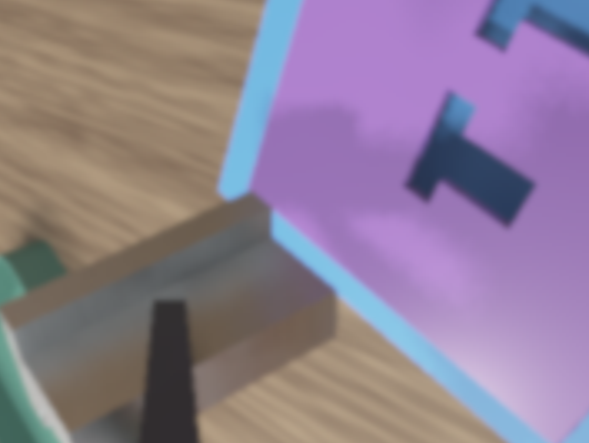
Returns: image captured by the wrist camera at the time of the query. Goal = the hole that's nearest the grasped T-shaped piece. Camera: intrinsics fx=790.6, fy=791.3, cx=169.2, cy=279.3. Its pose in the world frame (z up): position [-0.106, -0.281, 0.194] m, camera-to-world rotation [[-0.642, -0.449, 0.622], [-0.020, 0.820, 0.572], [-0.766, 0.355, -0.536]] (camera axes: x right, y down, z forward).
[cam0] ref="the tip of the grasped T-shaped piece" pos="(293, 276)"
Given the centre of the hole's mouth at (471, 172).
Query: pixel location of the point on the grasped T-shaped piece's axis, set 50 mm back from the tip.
(60, 395)
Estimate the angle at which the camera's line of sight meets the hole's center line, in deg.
36°
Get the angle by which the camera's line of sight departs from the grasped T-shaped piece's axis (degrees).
64°
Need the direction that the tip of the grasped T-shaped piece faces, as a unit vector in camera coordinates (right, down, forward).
[0.86, -0.42, 0.31]
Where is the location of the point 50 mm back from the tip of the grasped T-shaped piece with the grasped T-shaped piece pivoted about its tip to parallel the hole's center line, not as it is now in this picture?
(78, 386)
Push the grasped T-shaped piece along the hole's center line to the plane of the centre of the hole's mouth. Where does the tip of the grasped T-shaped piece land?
(452, 193)
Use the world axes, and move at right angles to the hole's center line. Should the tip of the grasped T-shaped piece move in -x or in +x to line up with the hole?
-x
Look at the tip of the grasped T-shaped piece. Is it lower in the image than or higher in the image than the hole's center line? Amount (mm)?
Lower, 2.4 mm
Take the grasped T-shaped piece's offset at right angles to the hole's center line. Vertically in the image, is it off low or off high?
Low
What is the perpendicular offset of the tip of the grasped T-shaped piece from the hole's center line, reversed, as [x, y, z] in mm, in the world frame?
[-3.0, -6.7, 0.0]
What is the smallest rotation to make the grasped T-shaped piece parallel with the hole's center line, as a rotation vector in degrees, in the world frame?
[11, -10, 0]
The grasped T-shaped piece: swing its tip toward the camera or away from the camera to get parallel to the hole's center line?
Away
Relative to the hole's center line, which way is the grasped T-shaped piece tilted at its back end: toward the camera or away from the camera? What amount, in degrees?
Away, 14°
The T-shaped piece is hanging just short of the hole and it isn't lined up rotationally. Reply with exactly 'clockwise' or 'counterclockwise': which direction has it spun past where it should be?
counterclockwise
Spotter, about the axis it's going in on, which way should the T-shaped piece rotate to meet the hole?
Clockwise
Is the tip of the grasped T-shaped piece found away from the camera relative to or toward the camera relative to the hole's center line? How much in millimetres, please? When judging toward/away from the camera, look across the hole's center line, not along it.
Away, 6.9 mm
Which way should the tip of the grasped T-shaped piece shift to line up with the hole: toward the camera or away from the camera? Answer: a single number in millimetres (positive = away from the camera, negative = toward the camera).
-6.9
